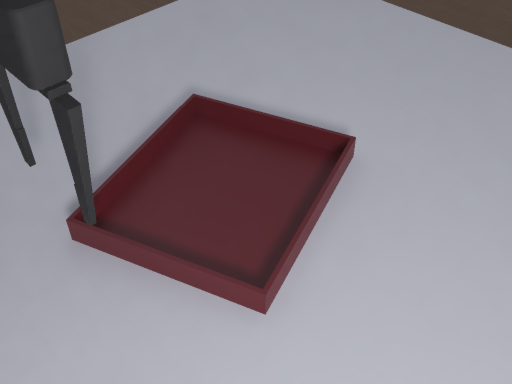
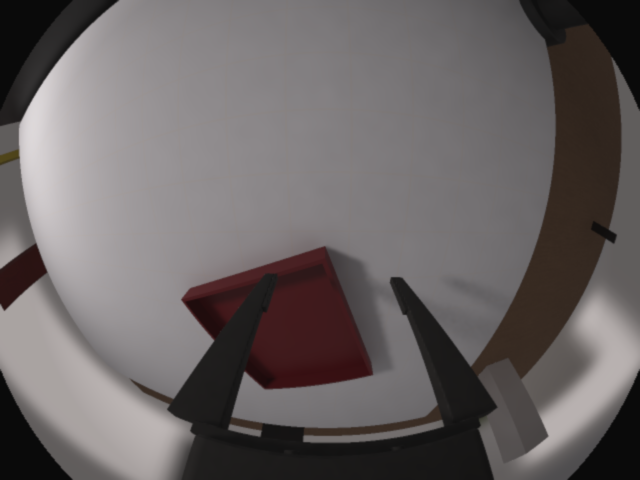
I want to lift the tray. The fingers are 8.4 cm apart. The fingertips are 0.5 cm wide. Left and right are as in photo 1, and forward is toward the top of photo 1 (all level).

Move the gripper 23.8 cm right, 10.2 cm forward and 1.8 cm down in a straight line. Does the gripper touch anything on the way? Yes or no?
No
